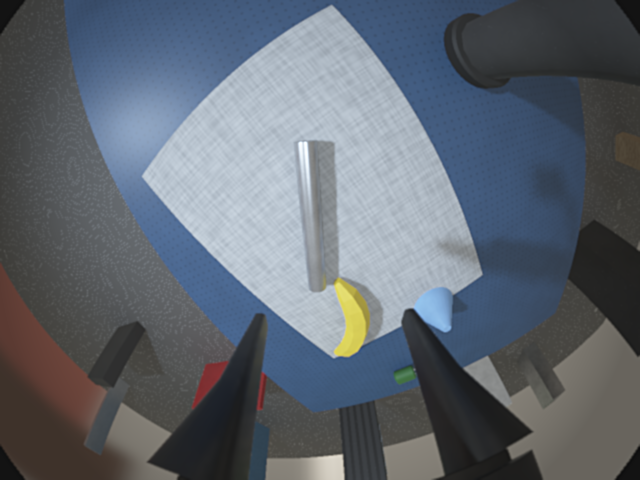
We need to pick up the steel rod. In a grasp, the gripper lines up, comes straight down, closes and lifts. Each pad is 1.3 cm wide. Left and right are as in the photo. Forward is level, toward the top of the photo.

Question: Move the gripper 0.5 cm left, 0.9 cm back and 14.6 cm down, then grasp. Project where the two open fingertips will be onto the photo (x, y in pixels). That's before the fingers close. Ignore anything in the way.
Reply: (286, 222) and (353, 221)

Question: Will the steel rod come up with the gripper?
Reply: Yes.
